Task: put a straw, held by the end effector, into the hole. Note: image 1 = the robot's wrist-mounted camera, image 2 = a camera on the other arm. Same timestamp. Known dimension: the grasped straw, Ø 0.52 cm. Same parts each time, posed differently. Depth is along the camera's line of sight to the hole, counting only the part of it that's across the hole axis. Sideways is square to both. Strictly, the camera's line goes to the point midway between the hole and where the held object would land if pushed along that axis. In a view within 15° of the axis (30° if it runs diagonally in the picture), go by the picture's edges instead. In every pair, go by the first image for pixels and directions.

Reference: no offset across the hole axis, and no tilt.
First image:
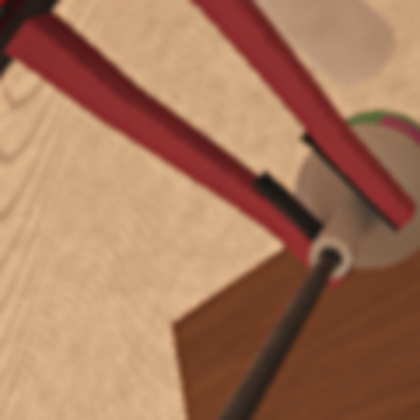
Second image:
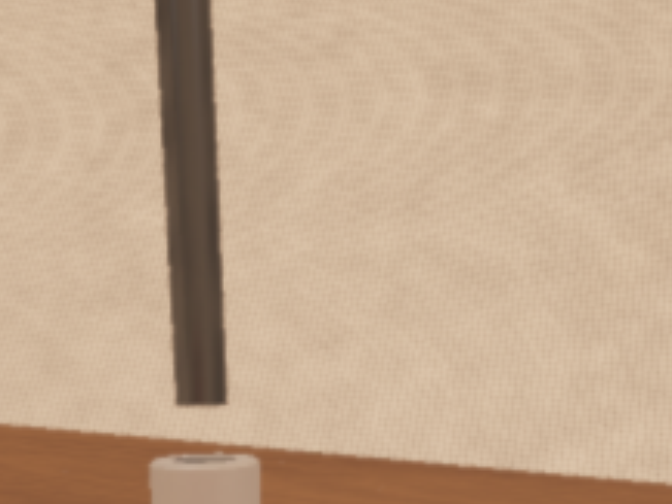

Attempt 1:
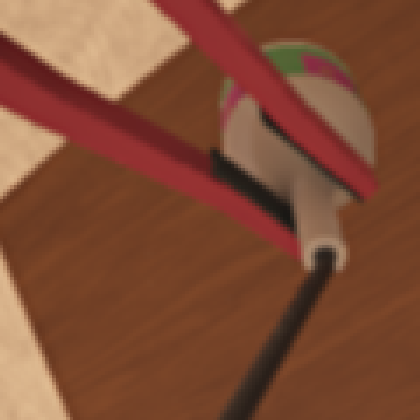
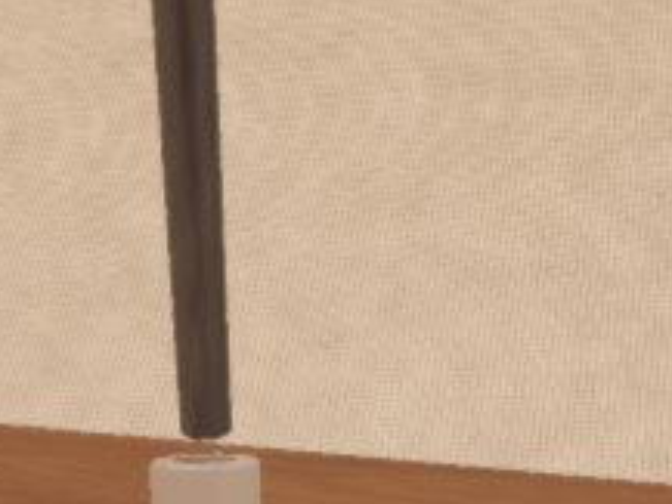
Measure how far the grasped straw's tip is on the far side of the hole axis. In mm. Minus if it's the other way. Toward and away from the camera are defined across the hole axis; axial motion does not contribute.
0

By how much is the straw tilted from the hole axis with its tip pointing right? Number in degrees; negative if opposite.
13.9

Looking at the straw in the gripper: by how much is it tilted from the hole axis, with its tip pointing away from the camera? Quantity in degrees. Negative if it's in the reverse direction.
16.8

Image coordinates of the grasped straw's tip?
(326, 265)

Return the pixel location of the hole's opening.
(325, 257)

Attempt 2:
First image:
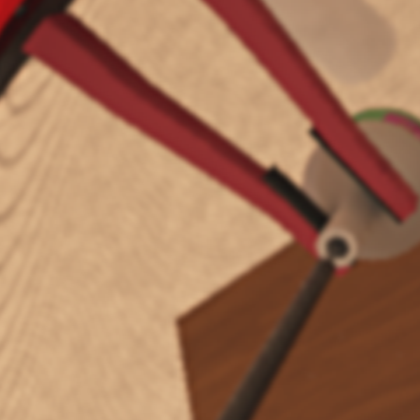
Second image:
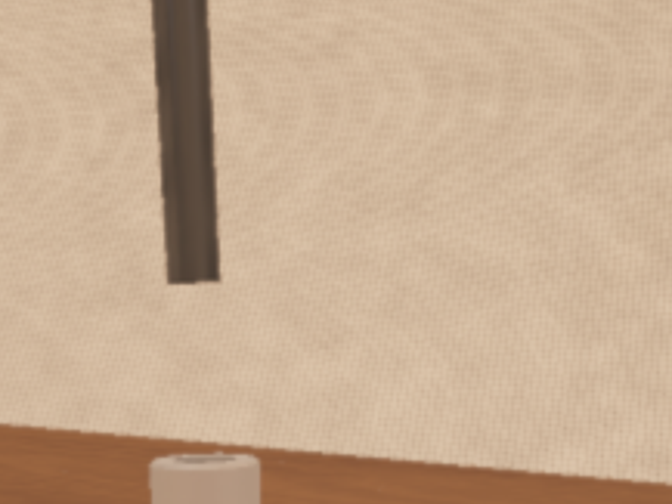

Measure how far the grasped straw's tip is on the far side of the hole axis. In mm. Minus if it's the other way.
0

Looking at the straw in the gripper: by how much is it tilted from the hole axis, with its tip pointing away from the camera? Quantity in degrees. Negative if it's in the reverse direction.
0.2

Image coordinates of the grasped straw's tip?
(326, 266)

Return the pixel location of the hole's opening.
(337, 248)
